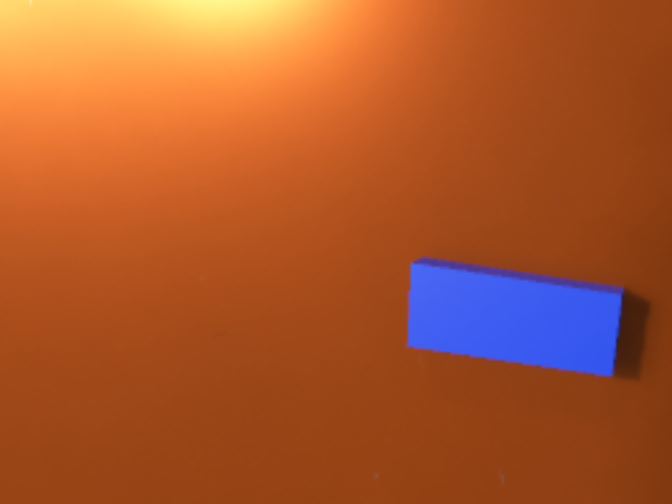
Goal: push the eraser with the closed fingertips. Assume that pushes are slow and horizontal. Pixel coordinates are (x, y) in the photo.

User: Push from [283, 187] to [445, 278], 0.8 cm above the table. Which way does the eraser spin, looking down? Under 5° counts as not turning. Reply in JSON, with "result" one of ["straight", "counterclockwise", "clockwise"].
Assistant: {"result": "straight"}
